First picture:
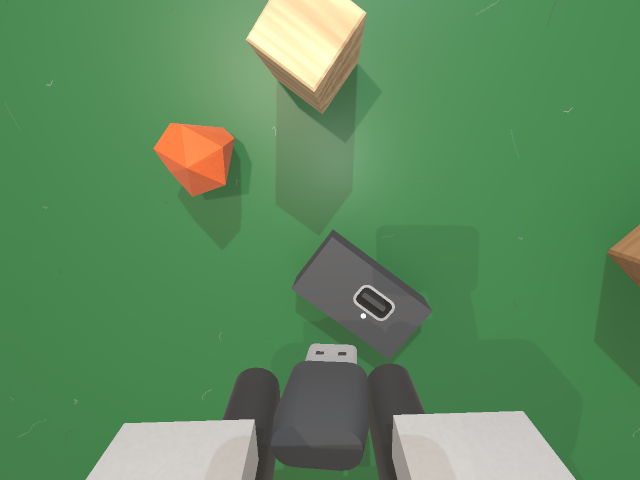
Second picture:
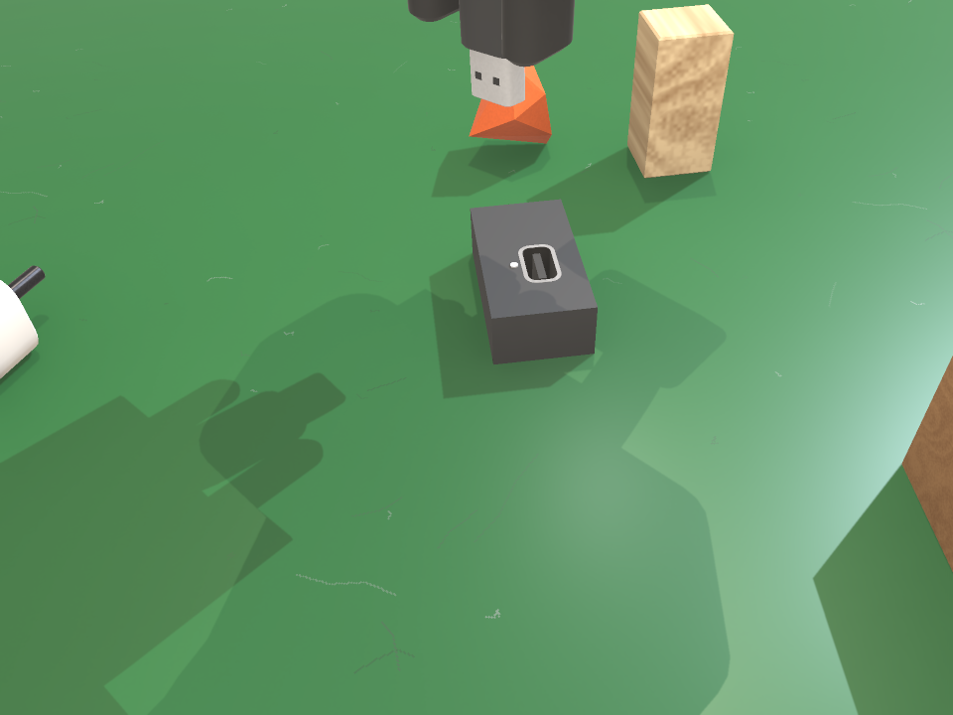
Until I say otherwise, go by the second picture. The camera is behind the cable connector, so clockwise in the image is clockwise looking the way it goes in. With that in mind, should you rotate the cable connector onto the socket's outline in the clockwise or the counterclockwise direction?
Rotate it in the clockwise direction.

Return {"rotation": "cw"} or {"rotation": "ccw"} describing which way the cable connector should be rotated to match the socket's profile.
{"rotation": "cw"}

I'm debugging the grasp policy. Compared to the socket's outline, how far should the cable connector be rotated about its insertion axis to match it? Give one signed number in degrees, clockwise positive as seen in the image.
38°

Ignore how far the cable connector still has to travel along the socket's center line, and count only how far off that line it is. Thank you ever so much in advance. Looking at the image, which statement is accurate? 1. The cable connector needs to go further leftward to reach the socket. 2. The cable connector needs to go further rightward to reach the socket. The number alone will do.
2

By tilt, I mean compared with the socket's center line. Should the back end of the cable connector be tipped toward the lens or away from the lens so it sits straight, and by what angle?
Toward the lens, 5°

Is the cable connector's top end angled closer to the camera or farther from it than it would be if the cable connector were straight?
It's angled farther from the camera.

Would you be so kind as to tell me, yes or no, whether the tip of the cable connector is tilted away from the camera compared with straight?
No

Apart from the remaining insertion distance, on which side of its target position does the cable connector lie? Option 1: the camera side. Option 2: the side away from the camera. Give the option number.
2

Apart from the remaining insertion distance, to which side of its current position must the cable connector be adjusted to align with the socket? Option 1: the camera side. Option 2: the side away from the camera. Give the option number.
1
